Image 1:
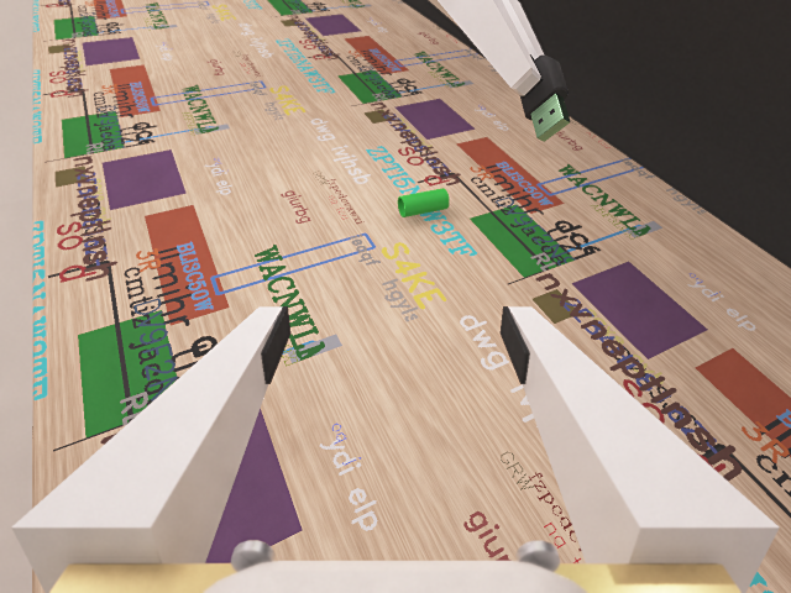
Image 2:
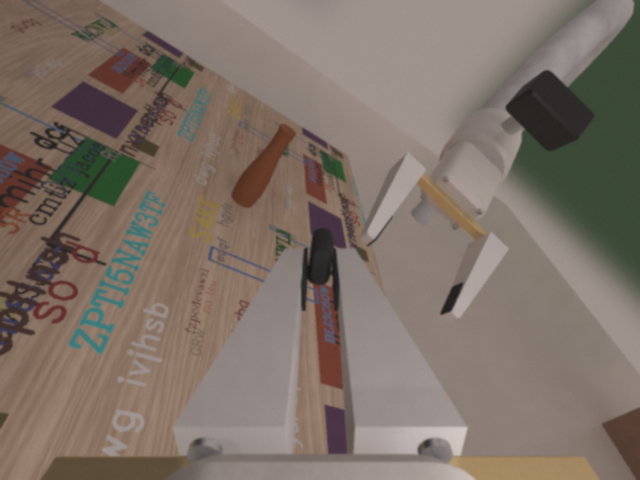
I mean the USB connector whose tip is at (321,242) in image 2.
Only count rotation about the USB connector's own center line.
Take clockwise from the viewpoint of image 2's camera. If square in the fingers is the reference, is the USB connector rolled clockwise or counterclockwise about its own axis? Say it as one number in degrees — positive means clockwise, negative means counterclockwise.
7
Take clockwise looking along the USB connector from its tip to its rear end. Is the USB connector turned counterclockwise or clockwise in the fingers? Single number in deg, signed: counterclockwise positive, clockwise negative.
7
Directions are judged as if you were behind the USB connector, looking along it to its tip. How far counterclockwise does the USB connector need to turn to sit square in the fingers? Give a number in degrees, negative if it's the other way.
7
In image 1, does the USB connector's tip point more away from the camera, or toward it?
Toward
